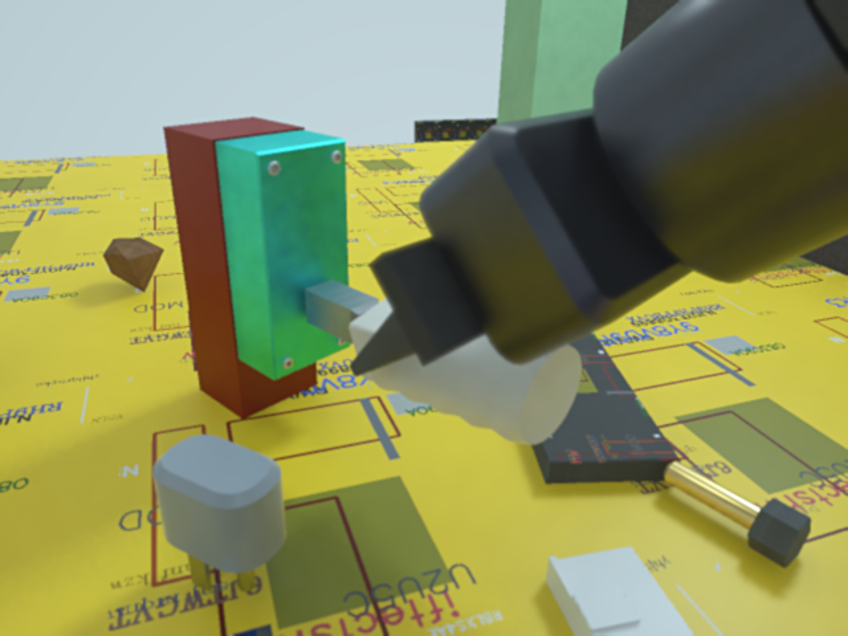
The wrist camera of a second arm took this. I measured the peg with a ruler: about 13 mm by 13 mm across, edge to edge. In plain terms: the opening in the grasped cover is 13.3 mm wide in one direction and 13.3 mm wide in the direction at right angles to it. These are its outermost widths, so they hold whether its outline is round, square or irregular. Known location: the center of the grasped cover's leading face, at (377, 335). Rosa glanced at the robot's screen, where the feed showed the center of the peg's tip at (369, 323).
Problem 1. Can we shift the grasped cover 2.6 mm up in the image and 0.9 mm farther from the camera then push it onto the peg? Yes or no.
No. Swing the grasped cover's rear end 5 degrees down in the image, pivoting on its leading end. Turn it 12 degrees clockwise, as seen from its rear end. Then make that move, and guide it straight on.
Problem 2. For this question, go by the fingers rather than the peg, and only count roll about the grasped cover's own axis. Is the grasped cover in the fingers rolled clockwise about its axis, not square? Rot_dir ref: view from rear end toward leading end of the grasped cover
No
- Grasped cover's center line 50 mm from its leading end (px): (501, 377)
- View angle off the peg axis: 49 degrees
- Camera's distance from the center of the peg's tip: 22.5 cm
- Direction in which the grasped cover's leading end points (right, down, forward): [-0.75, -0.22, 0.62]
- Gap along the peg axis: 6.7 mm
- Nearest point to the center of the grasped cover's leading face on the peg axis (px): (382, 329)
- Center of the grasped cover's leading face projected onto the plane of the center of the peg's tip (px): (364, 329)
